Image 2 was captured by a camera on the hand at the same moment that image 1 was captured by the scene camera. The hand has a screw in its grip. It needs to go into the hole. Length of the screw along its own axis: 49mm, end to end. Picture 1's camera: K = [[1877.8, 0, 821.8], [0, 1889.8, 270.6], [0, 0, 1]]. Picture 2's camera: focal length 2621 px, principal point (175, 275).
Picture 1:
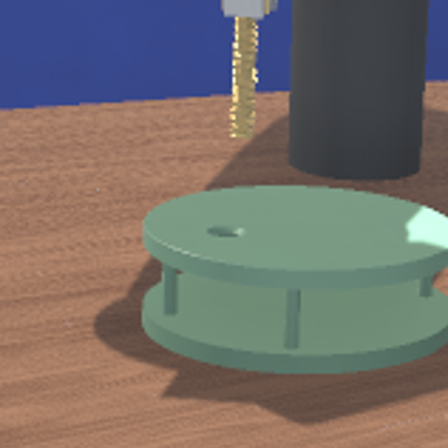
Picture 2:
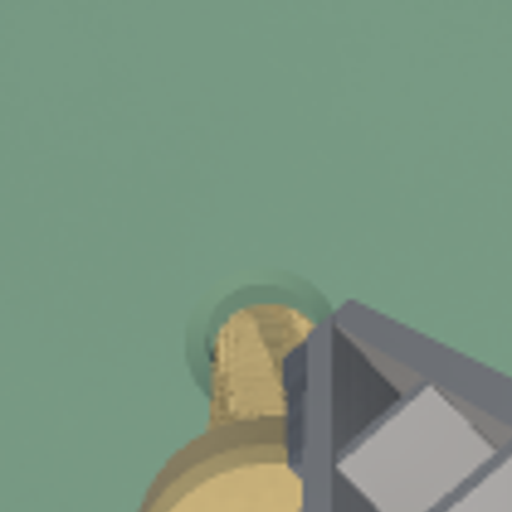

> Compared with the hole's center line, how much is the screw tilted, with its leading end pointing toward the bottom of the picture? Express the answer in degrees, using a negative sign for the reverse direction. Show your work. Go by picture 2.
Leading end at (269, 355)
30 mm back along its center line: (272, 481)
If it were straight, that would be at (283, 471)
The difference has a component of 10.8 px toward the bottom of the picture
At about 16.3 px/mm, that's 10.8 / 16.3 = 0.7 mm
Its back end leans asin(0.7 / 30) = 1° that way, so its leading end points toward the top of the picture
Final answer: -1
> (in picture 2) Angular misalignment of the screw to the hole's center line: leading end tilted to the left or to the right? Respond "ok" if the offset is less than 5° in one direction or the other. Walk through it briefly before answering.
Leading end at (269, 355)
30 mm back along its center line: (272, 481)
If it were straight, that would be at (283, 471)
The difference has a component of 11.2 px to the left
At about 17.05 px/mm, that's 11.2 / 17.05 = 0.7 mm
Its back end leans asin(0.7 / 30) = 1° that way, so its leading end points to the right
Final answer: ok
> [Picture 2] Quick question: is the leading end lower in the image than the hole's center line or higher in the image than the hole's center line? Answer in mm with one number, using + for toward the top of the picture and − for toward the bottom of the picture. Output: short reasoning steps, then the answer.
Leading end at (269, 355), hole at (262, 343)
Gap along the axis ≈ 35.7 mm
Pushed straight in, it lands at (258, 259)
Its miss has a component of 84.2 px toward the top of the picture
Scale that way ≈ 11.61 px/mm
Offset = 84.2 / 11.61 = 7.3 mm
Final answer: 7.3
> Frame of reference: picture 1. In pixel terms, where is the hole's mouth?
(226, 231)
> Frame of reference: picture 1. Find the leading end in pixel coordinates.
(242, 135)
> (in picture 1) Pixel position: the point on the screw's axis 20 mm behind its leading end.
(244, 77)
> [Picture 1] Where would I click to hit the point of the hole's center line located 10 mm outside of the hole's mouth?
(226, 203)
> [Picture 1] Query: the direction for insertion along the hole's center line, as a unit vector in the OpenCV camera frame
[-0.11, 0.95, 0.28]
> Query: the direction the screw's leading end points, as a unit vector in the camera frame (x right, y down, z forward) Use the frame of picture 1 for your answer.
[-0.11, 0.96, 0.25]
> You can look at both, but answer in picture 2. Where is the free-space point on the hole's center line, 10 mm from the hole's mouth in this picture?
(265, 371)
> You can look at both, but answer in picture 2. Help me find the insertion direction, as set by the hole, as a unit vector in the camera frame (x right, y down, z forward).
[0.01, -0.20, 0.98]
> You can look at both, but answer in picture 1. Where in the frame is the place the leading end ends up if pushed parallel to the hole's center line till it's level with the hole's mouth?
(239, 236)
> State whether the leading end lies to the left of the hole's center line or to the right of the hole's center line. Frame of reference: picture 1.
Right
